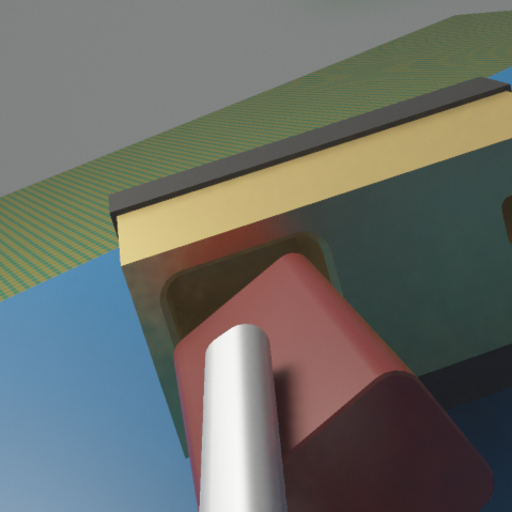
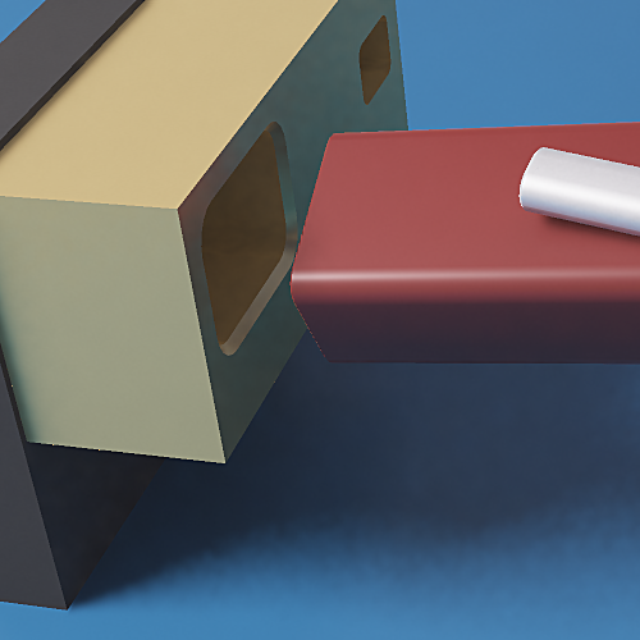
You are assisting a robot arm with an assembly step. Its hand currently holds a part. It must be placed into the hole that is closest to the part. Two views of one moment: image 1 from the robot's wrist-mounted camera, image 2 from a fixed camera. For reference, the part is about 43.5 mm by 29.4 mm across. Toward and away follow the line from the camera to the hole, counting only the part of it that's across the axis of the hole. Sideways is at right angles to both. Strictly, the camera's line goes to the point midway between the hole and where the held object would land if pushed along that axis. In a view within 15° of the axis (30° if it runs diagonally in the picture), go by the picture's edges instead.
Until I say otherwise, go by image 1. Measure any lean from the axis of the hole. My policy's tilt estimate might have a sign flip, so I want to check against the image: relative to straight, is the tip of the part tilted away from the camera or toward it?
The tip is tilted away from the camera.
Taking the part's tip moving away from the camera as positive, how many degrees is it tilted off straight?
6°
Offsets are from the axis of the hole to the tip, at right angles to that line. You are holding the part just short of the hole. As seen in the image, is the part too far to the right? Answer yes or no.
No
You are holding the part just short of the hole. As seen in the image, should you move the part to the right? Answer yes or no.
Yes
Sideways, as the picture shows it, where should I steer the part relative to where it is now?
Further right
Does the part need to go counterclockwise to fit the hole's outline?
No
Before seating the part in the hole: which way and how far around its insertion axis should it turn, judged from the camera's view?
clockwise 22°
